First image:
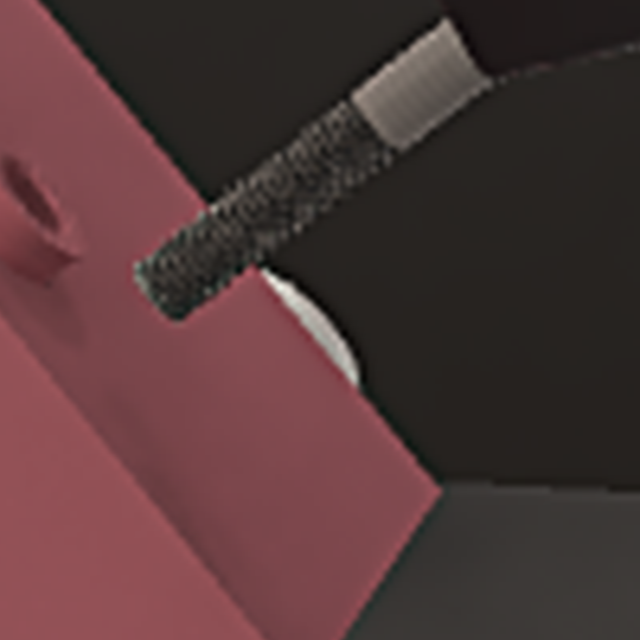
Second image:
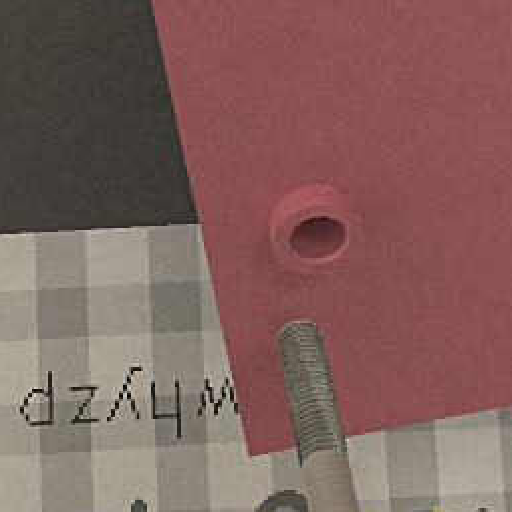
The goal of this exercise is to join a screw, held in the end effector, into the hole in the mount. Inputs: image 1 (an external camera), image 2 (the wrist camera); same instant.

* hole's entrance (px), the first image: (35, 196)
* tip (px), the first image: (156, 294)
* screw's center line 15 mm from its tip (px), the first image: (376, 123)
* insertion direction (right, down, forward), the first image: [-0.69, 0.61, 0.38]
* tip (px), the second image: (298, 334)
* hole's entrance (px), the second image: (318, 240)
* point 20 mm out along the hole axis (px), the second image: (357, 410)
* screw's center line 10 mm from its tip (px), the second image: (315, 418)
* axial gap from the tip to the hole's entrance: 2.7 mm
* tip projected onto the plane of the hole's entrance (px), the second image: (294, 313)
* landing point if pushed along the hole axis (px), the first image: (117, 324)
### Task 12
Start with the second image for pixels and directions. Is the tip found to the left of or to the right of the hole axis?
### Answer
left
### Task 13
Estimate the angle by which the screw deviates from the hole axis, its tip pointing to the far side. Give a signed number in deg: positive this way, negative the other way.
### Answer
0.0
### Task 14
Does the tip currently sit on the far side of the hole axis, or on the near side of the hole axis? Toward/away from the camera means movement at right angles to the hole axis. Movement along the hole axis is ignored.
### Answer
far side
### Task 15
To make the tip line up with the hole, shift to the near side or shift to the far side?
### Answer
near side
